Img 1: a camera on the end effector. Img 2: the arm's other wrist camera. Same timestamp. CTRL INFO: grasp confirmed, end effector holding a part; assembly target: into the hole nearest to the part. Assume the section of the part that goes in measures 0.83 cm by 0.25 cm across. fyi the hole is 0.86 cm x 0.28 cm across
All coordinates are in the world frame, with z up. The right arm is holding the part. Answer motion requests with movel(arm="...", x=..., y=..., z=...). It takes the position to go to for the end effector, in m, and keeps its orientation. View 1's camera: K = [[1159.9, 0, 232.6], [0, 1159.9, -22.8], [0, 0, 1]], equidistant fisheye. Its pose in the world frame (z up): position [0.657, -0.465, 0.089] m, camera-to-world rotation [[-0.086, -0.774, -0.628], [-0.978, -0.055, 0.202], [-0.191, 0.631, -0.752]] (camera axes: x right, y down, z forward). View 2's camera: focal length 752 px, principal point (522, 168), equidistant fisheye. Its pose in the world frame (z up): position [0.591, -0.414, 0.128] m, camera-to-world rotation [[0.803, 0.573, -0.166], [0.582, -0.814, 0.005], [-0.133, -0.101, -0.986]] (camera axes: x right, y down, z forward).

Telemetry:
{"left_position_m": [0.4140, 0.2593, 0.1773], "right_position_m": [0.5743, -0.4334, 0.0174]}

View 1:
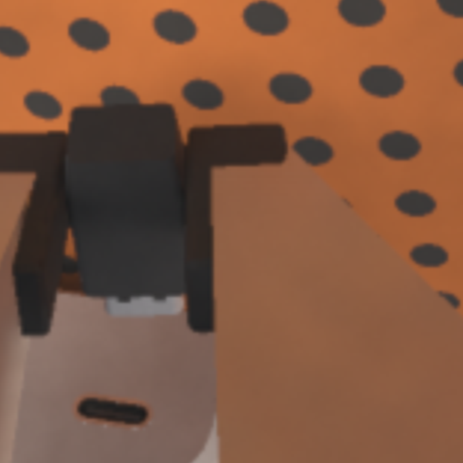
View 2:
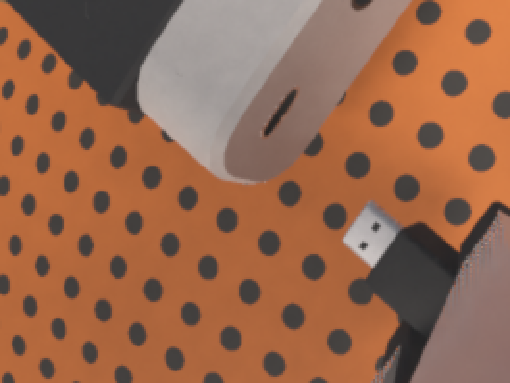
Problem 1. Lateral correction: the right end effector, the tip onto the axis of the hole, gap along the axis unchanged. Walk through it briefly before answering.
Now at [0.5743, -0.4334, 0.0174]
Move by [0.0000, 0.0060, 0.0030]
x: 0.5743 + 0.0000 = 0.5743
y: -0.4334 + 0.0060 = -0.4274
z: 0.0174 + 0.0030 = 0.0204
=> movel(arm="right", x=0.5743, y=-0.4274, z=0.0204)

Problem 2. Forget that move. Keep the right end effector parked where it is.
movel(arm="right", x=0.5743, y=-0.4334, z=0.0174)
